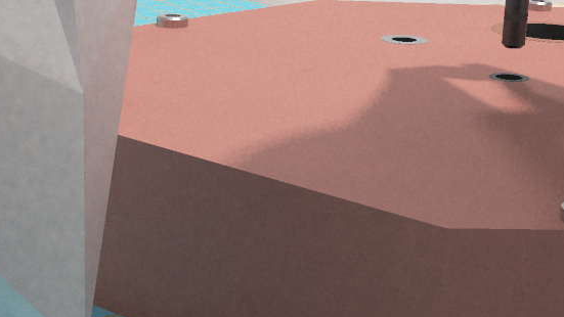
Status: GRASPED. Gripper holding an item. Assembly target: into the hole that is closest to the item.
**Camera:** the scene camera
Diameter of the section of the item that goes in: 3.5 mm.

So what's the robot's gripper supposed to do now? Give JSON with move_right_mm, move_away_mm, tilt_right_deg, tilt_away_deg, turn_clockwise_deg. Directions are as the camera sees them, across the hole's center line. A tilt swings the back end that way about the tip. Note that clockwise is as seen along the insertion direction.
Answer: {"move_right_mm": -0.1, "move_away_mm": 0.2, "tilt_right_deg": 0, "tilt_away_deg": 0, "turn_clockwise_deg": 0}
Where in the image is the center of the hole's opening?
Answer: [509, 77]
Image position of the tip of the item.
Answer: [512, 47]
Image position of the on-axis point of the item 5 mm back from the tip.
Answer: [516, 13]
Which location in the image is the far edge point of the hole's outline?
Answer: [509, 74]
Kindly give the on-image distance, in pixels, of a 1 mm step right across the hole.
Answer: 6.6
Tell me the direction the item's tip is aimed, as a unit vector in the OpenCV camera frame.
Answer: [-0.05, 0.93, 0.36]
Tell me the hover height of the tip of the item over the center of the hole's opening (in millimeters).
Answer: 5
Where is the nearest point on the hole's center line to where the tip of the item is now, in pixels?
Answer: [512, 46]
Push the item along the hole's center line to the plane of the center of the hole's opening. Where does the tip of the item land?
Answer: [510, 77]
